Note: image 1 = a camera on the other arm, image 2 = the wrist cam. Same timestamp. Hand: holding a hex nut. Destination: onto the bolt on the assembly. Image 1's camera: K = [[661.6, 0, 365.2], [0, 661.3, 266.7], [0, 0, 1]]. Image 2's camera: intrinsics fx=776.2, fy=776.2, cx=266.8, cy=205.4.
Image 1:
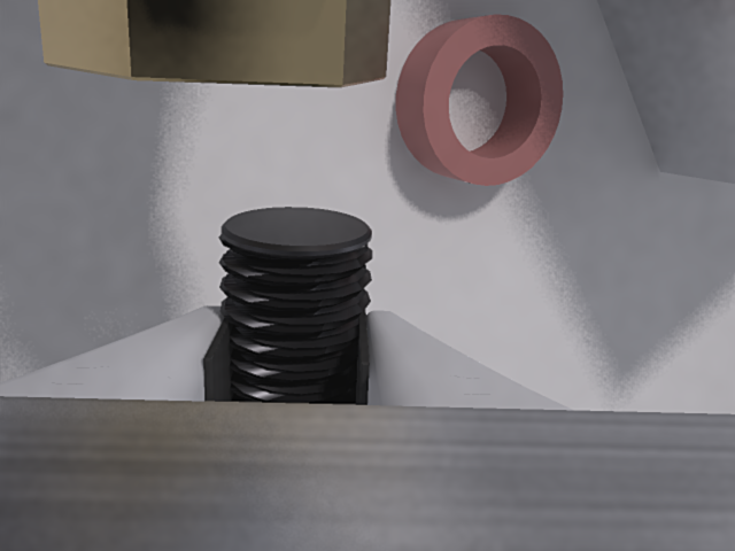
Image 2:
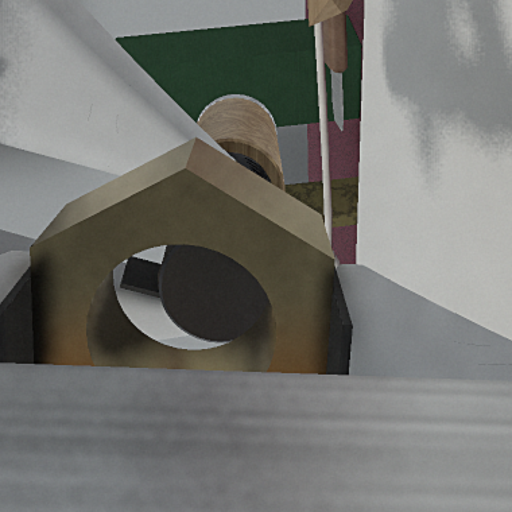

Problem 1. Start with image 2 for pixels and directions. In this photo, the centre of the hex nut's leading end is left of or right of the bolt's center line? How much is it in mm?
4.0 mm left
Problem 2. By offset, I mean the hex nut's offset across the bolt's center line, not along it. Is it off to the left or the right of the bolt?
left
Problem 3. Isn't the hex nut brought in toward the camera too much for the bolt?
Yes
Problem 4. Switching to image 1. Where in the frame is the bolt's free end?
(297, 224)
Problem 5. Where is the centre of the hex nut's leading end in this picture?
(227, 73)
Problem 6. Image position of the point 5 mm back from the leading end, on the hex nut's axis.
(226, 25)
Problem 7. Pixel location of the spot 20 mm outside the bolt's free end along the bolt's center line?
(301, 60)
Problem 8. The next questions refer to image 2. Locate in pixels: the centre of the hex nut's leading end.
(193, 277)
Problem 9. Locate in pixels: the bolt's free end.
(220, 288)
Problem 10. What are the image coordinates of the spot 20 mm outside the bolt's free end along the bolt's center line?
(214, 345)
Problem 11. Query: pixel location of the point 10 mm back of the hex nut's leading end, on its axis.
(186, 308)
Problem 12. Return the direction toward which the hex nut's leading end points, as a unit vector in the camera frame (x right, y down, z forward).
[-0.02, -0.27, 0.96]
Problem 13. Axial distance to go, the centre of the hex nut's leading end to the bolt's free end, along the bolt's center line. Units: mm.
18.4 mm
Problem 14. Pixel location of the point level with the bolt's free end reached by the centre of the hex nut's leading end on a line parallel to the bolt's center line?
(201, 233)
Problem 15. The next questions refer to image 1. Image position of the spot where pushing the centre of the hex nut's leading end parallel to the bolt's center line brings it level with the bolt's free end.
(229, 232)
